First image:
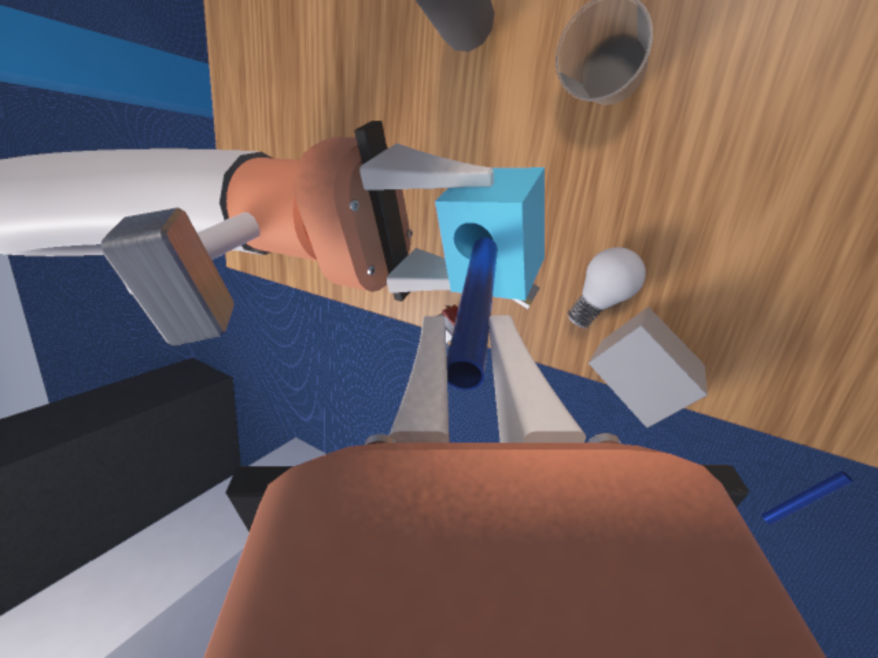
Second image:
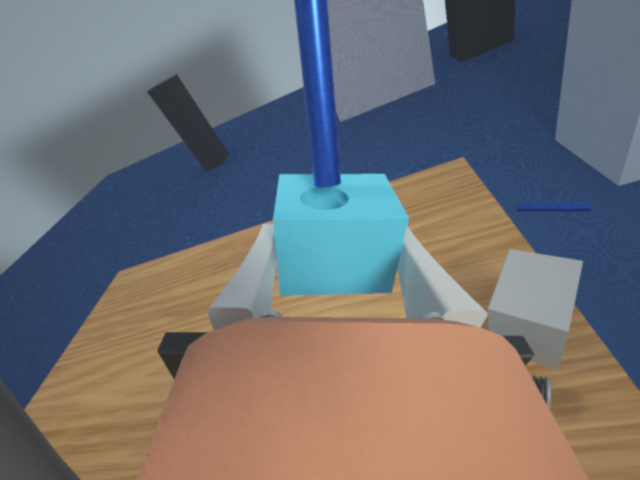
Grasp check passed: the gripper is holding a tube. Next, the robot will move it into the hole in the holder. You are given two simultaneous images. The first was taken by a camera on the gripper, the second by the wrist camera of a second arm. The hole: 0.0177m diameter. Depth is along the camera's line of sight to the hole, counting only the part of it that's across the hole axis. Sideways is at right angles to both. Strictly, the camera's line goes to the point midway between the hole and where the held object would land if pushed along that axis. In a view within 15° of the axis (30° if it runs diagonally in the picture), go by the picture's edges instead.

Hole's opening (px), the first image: [473, 242]
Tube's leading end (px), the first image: [484, 249]
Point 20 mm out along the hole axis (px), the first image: [455, 268]
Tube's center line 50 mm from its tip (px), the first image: [473, 316]
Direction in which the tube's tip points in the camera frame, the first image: [0.16, -0.57, 0.81]
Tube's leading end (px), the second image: [327, 184]
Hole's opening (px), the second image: [324, 197]
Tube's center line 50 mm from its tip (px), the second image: [313, 26]
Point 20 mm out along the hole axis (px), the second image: [326, 142]
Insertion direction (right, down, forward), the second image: [-0.02, 0.81, 0.58]
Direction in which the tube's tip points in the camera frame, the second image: [0.10, 0.93, 0.35]
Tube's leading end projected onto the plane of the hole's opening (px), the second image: [327, 190]
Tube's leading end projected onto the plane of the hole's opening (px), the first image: [487, 246]
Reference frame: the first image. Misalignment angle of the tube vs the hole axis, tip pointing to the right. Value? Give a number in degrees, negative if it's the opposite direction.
-9
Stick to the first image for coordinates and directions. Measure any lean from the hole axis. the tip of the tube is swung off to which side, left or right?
left
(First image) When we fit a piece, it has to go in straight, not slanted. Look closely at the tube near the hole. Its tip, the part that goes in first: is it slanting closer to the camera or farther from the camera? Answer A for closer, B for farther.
B
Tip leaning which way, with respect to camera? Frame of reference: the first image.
Away from the camera.
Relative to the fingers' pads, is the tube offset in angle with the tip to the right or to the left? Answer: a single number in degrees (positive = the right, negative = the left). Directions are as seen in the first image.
9
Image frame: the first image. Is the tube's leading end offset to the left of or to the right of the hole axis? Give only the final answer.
Right
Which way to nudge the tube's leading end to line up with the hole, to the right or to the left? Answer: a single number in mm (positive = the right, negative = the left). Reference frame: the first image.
-5.6
